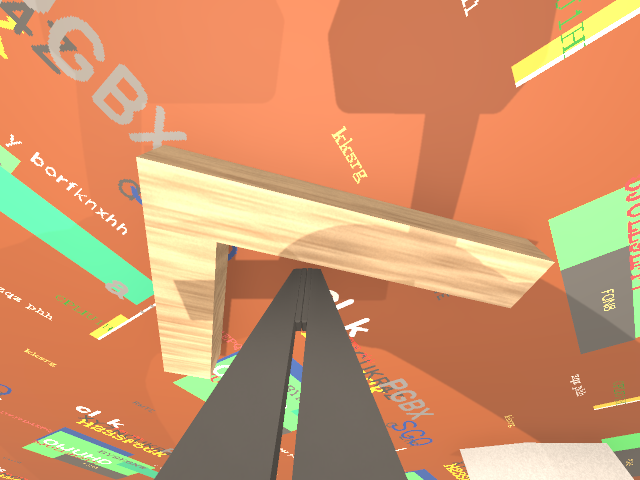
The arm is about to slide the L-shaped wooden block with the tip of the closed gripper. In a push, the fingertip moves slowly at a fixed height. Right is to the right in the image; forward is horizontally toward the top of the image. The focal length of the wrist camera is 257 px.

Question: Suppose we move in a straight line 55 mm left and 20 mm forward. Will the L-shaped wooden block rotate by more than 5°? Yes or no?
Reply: No

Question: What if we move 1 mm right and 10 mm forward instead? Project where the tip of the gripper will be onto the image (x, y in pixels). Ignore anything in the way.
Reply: (309, 253)
